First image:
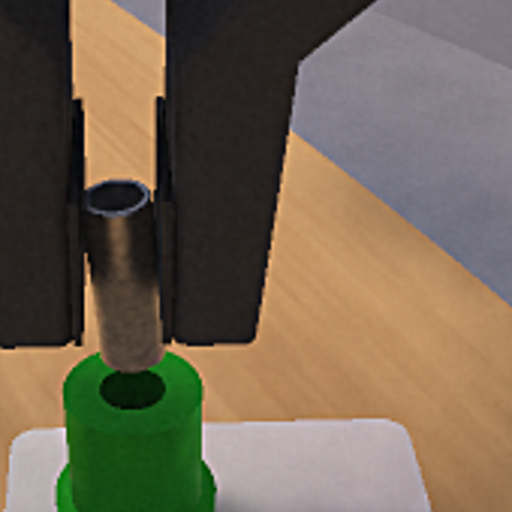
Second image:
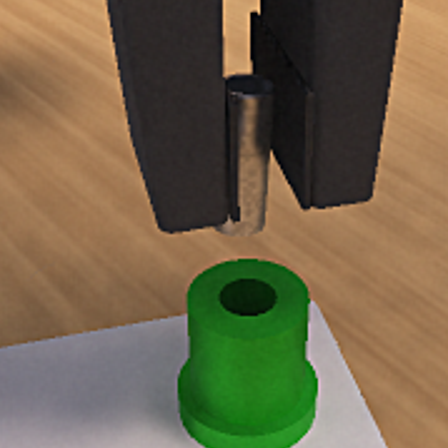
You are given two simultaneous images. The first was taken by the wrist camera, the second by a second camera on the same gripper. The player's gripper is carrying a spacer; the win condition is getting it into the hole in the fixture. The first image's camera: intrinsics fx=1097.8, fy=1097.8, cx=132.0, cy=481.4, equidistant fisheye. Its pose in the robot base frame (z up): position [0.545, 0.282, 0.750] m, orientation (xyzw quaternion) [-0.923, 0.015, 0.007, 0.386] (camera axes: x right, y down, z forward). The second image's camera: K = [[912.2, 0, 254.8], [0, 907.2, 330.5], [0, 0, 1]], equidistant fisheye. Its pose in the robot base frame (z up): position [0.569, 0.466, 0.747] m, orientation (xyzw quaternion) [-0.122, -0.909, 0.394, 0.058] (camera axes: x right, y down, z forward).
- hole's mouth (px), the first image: (132, 388)
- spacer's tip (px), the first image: (133, 350)
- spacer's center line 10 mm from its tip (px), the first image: (124, 275)
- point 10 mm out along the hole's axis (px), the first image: (130, 318)
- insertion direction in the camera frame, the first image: [0.02, 0.71, 0.70]
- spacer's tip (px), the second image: (237, 222)
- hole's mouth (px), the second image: (248, 297)
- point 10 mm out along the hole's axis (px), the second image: (248, 236)
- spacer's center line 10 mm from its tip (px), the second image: (241, 154)
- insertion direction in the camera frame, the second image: [-0.01, 0.73, 0.68]
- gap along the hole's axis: 9.1 mm
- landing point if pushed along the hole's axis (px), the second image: (237, 275)
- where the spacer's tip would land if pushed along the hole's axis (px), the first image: (135, 414)

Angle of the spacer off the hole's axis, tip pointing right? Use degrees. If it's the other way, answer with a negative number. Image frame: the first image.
+4

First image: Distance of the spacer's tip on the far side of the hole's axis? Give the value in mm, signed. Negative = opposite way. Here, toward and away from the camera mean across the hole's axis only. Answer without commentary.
-4.6

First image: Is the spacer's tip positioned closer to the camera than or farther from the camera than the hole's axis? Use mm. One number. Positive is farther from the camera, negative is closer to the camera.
-4.6

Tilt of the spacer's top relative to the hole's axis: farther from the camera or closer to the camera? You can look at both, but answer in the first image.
closer

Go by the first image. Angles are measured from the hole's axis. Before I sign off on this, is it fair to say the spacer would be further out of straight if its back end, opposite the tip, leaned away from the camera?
No
